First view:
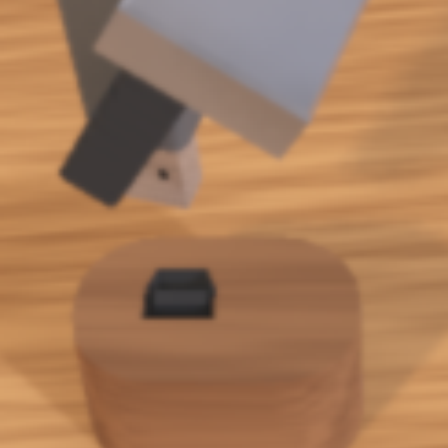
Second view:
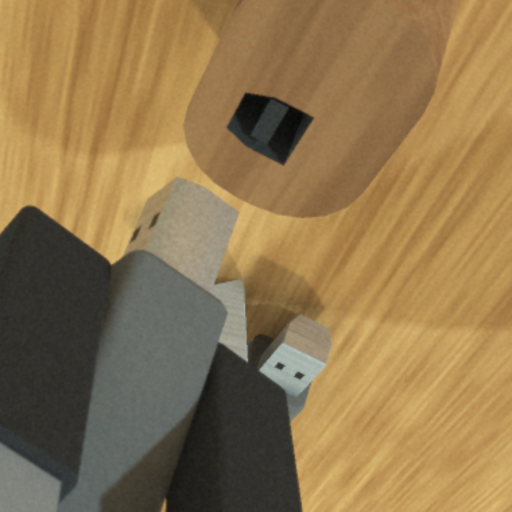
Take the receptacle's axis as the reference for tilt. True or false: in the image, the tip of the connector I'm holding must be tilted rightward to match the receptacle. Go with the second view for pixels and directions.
True
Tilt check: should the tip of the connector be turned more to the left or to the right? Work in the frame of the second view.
right
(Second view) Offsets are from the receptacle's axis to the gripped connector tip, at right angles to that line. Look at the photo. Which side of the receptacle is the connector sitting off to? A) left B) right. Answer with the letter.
A
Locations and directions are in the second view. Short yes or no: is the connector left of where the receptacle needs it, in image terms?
Yes
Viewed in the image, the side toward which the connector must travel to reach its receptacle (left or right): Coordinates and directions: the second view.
Right
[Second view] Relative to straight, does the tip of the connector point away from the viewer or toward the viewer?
toward
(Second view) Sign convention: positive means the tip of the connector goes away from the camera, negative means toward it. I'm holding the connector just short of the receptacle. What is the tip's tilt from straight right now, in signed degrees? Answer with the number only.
-2.6
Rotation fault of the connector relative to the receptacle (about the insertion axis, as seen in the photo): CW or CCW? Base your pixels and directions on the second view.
CW
